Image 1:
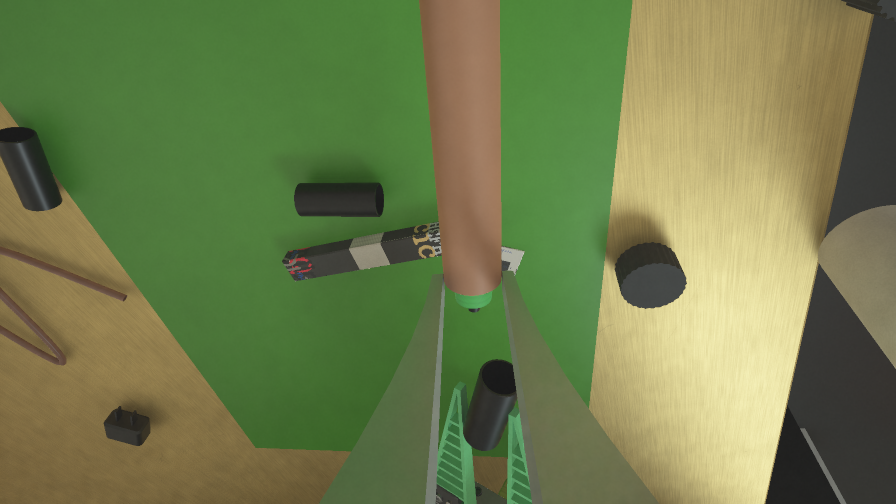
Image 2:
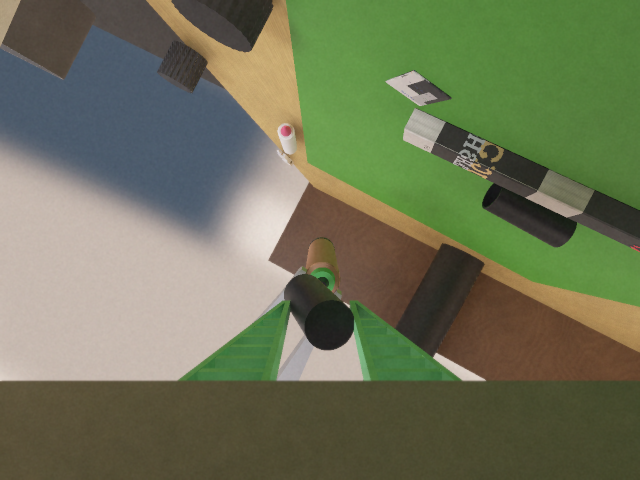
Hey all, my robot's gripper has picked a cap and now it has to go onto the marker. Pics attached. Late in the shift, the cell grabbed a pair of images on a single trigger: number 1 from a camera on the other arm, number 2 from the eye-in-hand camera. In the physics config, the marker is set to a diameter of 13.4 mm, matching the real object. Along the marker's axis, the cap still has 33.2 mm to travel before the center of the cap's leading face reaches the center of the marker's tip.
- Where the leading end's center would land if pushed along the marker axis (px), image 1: (500, 308)
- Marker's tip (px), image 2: (322, 285)
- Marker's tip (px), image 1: (474, 308)
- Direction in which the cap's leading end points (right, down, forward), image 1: [0.13, -0.76, -0.63]
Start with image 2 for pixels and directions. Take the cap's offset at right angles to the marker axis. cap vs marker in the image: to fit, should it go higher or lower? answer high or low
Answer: low
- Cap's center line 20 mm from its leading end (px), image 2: (315, 307)
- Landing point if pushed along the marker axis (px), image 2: (306, 276)
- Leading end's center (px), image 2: (304, 293)
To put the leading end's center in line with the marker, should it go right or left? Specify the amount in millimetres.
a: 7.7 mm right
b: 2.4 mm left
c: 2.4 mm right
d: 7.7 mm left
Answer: a
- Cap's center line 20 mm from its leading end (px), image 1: (491, 406)
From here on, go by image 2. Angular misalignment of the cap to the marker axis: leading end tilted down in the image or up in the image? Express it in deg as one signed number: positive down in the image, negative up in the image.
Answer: 0
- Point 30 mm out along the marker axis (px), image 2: (322, 302)
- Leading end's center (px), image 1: (501, 377)
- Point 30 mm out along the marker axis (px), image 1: (477, 371)
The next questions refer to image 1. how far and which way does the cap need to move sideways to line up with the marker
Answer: 9.0 mm left
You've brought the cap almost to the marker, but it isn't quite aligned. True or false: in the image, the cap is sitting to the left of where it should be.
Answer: False
